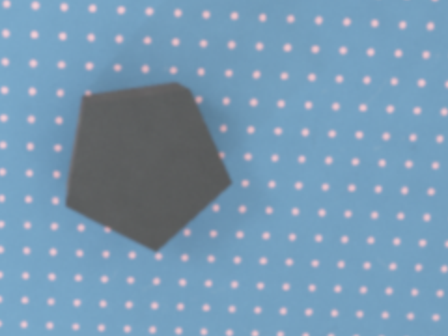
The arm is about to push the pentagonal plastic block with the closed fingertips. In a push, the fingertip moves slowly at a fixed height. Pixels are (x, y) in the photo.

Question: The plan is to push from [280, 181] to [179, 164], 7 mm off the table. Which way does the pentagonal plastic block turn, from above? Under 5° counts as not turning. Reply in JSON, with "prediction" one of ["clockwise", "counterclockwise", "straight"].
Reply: {"prediction": "straight"}
